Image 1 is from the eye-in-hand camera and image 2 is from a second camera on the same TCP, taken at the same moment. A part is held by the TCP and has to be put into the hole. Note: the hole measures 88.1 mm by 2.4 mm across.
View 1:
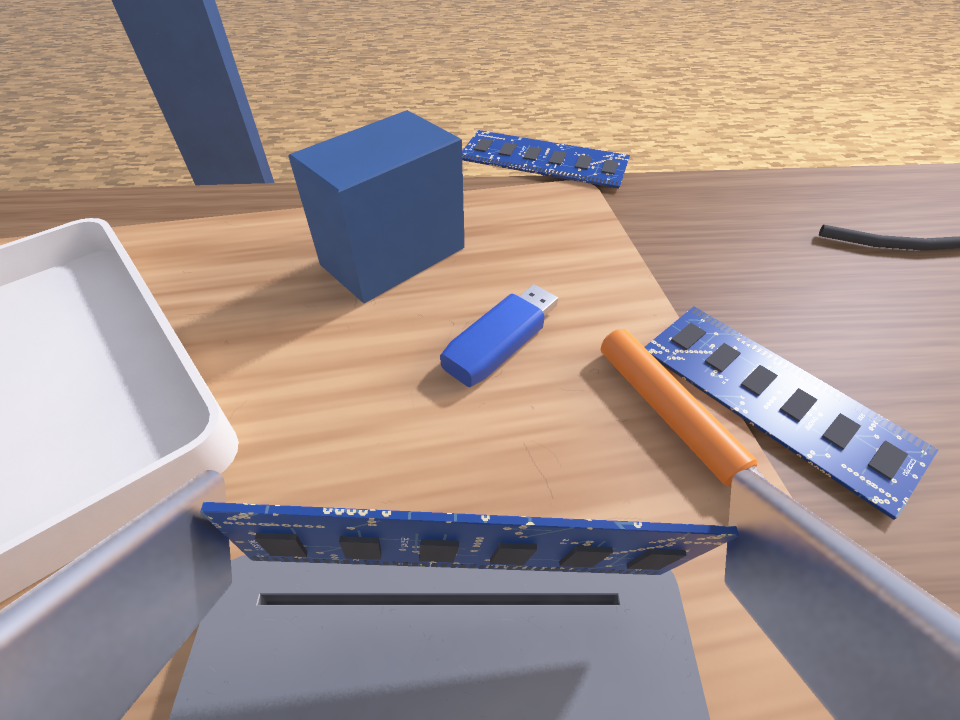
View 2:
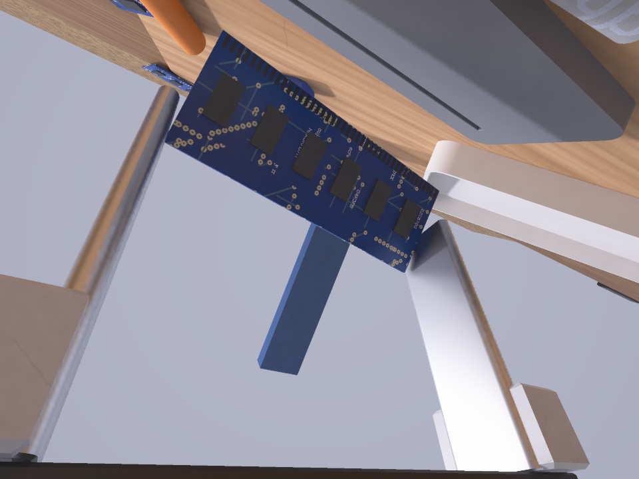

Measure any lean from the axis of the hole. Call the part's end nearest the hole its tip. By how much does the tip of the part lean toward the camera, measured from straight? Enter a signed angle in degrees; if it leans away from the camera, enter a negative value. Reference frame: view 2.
-10°
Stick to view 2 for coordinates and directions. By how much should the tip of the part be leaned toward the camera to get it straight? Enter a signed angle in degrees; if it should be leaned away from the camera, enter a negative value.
10°
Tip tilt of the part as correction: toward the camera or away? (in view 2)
As correction, the tip should be tilted 10° toward the camera.
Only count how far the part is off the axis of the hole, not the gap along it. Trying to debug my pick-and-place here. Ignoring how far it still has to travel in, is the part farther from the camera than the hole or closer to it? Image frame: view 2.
Closer
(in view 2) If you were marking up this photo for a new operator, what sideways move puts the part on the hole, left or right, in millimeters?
Right, 6.4 mm
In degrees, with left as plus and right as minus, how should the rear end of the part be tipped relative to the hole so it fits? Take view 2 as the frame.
-3°
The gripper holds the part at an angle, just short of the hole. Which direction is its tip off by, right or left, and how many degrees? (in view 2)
Right, 3 degrees
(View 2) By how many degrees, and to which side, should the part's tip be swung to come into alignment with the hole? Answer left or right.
3 degrees, left
